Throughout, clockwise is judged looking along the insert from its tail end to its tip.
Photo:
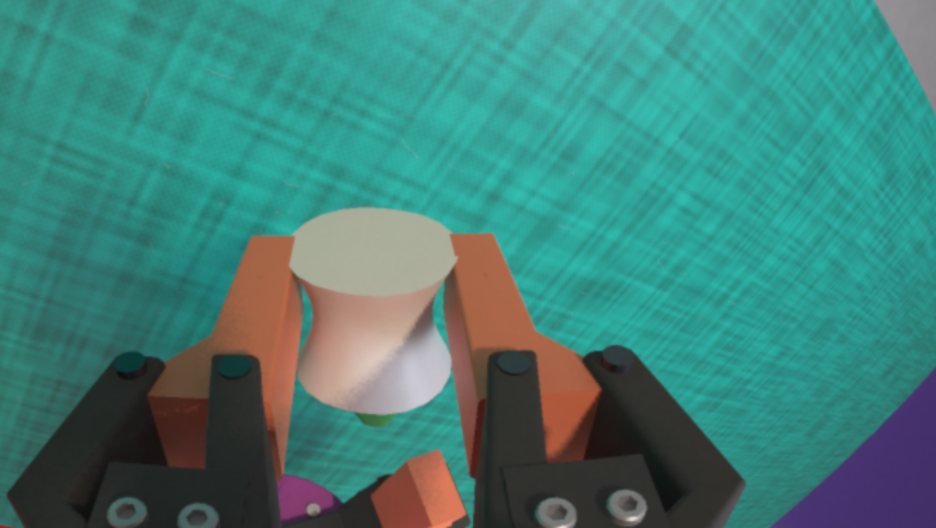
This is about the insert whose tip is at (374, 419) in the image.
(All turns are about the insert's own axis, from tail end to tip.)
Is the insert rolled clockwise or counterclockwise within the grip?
Clockwise

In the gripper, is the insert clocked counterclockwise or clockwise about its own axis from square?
Clockwise
